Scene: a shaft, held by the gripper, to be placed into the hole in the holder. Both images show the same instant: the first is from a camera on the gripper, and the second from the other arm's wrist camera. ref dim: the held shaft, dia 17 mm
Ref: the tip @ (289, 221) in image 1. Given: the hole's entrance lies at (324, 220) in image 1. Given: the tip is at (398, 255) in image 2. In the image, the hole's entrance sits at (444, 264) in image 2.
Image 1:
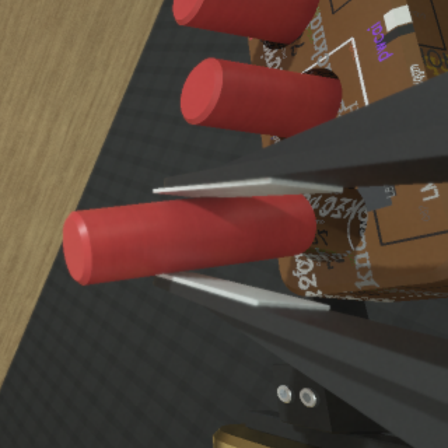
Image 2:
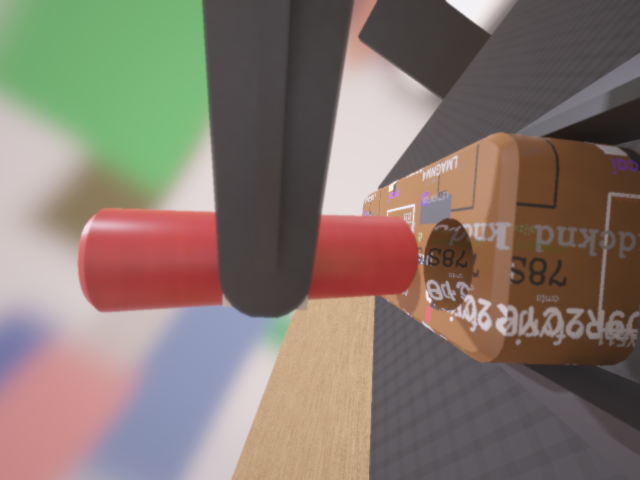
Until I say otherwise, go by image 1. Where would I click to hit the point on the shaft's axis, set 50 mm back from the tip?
(97, 245)
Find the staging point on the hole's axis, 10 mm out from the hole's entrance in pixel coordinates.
(290, 217)
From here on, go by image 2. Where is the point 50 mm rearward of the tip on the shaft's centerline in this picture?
(139, 259)
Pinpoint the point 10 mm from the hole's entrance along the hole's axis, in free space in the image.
(402, 261)
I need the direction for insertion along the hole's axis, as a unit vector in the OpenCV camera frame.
[0.99, 0.07, 0.11]
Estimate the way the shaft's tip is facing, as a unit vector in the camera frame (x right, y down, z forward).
[0.95, 0.00, 0.30]
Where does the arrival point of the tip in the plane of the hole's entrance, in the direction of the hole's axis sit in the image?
(449, 258)
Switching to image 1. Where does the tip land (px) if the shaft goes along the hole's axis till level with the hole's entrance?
(330, 225)
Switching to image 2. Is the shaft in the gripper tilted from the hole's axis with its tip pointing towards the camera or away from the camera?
Away
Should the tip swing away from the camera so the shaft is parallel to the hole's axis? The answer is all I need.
No
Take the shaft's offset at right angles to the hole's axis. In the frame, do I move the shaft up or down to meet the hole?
down
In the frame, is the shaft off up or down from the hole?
up
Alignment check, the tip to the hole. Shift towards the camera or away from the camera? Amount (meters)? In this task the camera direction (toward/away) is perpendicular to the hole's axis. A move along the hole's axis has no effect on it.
Away, 0.002 m
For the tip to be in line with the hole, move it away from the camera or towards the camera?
Away
